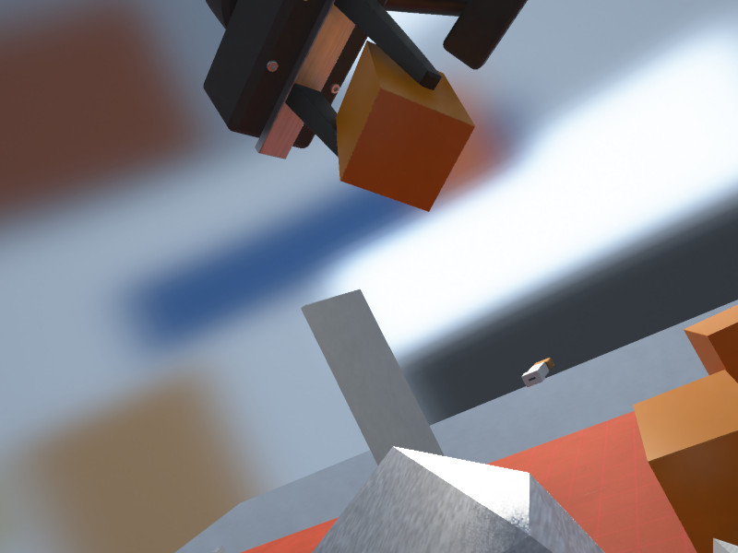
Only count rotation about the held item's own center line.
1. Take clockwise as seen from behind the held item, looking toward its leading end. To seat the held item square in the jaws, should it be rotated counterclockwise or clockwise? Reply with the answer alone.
counterclockwise
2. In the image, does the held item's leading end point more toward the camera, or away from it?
toward
